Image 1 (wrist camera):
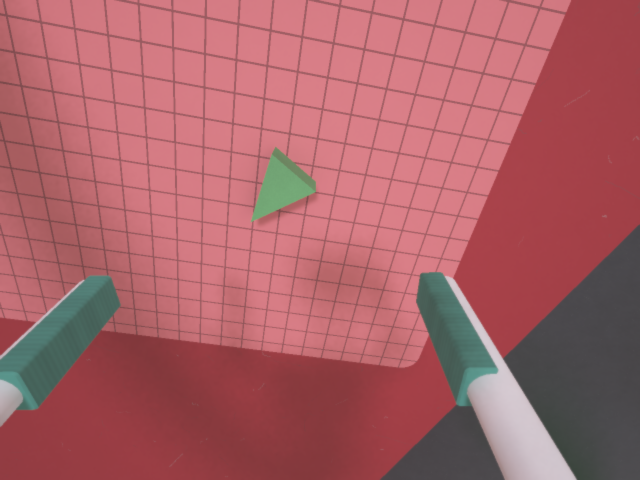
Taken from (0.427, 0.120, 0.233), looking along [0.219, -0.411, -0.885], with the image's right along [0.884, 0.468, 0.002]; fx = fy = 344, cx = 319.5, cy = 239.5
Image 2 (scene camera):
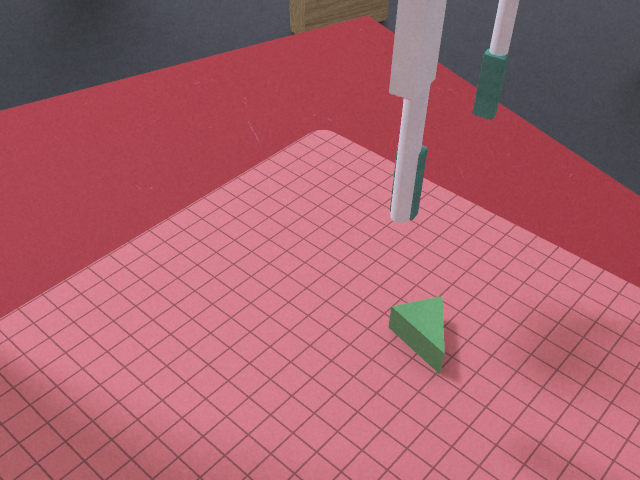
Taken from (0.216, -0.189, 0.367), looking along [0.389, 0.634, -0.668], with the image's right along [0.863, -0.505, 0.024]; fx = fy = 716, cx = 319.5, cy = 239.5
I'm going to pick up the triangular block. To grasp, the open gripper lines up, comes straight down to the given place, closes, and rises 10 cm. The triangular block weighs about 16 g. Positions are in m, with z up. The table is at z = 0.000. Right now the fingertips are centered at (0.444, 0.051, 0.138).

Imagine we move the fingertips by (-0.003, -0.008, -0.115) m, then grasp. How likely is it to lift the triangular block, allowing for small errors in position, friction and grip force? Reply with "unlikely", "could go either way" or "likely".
unlikely

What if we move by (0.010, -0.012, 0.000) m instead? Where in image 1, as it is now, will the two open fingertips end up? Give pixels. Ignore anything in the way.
(139, 325) and (422, 322)

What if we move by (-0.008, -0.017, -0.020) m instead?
(112, 283) and (363, 280)

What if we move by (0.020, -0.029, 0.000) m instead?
(152, 364) and (415, 362)

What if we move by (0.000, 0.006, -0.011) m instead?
(137, 259) and (420, 256)
